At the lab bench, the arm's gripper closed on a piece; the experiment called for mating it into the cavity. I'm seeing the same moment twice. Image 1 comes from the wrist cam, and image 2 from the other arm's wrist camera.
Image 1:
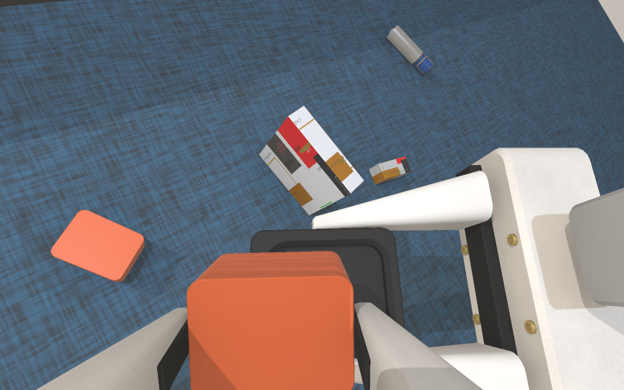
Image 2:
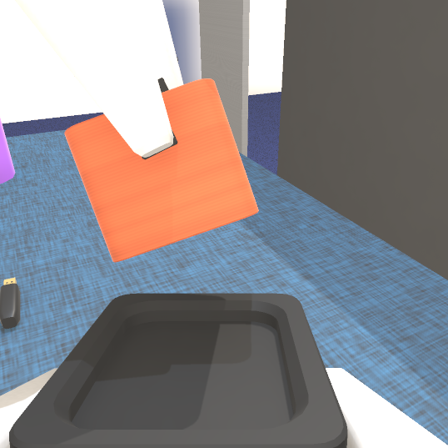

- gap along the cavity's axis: 20.1 mm
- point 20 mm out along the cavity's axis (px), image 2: (191, 252)
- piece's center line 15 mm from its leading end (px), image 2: (174, 171)
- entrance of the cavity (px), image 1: (330, 292)
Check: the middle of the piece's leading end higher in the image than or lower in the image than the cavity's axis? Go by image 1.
lower
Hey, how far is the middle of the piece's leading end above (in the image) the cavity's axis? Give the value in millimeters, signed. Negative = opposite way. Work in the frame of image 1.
-2.1
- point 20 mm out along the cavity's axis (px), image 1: (341, 292)
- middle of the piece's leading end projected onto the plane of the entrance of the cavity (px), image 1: (277, 297)
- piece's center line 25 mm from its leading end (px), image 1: (272, 334)
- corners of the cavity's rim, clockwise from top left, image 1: (269, 246), (383, 243), (393, 339), (271, 347)
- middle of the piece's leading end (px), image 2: (195, 229)
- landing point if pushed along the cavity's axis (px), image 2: (197, 307)
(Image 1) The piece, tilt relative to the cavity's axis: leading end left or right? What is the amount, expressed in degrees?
right, 6°
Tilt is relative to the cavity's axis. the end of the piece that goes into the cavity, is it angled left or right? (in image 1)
right
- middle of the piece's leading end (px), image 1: (279, 298)
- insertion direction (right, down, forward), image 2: [0.00, 0.98, 0.21]
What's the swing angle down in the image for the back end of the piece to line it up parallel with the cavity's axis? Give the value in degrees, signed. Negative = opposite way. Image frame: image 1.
-19
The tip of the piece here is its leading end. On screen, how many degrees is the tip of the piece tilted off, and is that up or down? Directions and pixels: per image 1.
19°, up
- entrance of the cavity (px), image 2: (193, 346)
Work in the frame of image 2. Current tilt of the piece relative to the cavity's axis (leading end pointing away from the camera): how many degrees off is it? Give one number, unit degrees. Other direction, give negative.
-9
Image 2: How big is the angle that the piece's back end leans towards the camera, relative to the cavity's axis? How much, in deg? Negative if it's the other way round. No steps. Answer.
-9
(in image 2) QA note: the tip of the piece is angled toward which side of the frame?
Right
